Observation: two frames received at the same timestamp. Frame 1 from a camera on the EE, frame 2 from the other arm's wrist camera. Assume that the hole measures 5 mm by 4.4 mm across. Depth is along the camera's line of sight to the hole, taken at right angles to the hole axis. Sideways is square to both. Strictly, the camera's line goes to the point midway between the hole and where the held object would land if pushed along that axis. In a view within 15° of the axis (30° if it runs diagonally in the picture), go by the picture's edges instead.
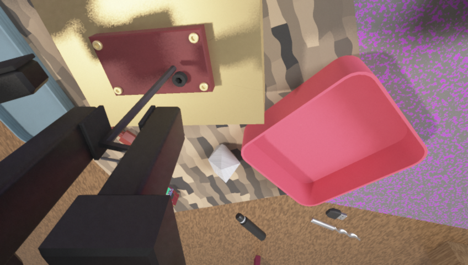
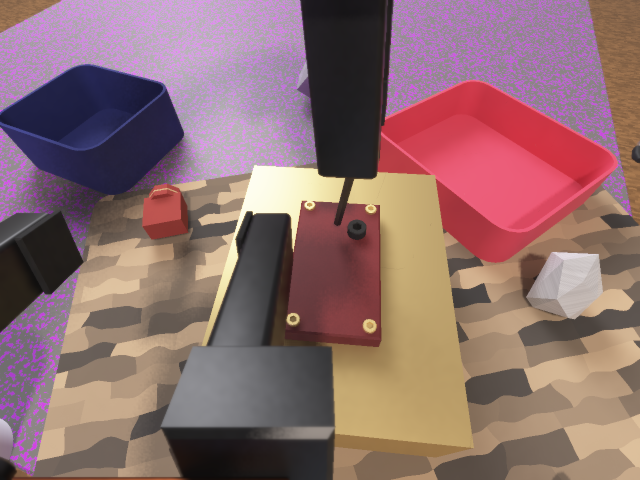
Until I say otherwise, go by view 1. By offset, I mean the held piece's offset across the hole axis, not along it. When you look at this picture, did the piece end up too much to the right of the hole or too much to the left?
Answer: left
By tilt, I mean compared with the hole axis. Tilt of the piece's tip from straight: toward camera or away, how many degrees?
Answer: Toward, 11.7°
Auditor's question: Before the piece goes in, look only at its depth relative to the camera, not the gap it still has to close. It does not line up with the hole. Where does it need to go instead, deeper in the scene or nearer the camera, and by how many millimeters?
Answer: Deeper in the scene, 7 mm
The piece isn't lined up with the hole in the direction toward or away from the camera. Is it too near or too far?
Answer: Too near
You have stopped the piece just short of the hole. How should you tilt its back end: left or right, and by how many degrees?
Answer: Right, 1.8°
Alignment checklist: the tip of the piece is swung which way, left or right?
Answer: right
